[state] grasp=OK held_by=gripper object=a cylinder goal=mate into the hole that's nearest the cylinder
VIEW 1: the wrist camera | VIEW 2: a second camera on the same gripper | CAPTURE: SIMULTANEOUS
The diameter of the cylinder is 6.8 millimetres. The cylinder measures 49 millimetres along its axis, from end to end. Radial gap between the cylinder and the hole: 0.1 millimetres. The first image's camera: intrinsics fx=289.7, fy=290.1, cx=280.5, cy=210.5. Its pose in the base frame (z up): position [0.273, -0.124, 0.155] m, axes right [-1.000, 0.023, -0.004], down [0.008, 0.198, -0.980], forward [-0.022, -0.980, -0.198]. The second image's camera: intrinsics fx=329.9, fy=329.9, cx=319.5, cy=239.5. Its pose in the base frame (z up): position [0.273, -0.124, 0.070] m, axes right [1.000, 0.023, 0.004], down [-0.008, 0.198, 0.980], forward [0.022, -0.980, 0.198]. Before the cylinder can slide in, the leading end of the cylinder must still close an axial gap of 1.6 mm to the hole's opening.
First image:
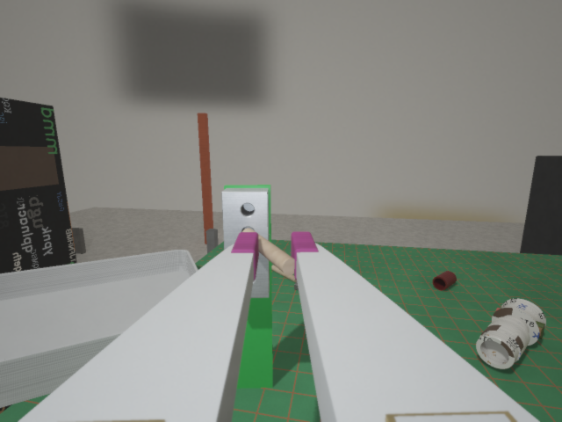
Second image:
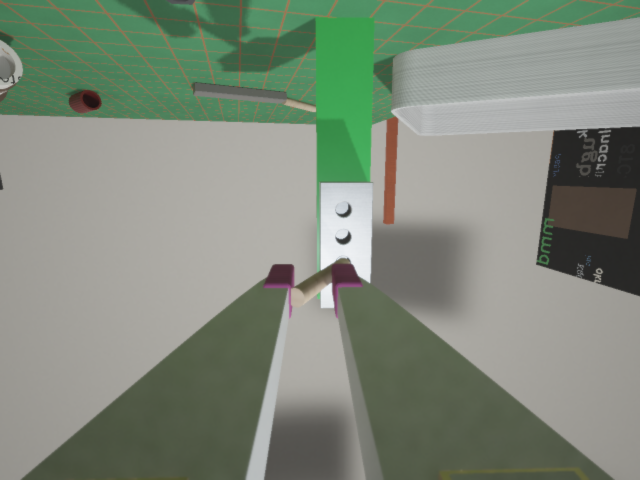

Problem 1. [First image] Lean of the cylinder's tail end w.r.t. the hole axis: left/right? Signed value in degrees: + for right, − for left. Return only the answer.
+24

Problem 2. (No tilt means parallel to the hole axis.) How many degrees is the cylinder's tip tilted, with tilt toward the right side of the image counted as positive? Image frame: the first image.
-24°

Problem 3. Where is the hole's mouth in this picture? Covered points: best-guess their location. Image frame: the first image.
(248, 233)

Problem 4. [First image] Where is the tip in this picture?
(247, 234)

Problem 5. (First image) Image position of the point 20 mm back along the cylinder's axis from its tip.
(262, 245)

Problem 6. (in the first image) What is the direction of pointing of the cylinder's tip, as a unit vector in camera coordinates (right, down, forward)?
[-0.44, -0.19, 0.88]

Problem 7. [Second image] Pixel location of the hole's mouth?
(343, 263)

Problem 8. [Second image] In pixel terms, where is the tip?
(343, 264)

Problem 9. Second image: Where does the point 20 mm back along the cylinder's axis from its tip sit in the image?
(327, 275)

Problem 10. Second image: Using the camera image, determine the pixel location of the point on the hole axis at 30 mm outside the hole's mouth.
(350, 284)

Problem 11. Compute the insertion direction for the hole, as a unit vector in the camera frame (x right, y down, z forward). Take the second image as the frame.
[-0.02, -0.20, 0.98]

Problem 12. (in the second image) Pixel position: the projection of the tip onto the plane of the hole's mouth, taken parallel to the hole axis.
(343, 263)

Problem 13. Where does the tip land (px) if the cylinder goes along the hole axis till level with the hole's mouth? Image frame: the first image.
(248, 233)
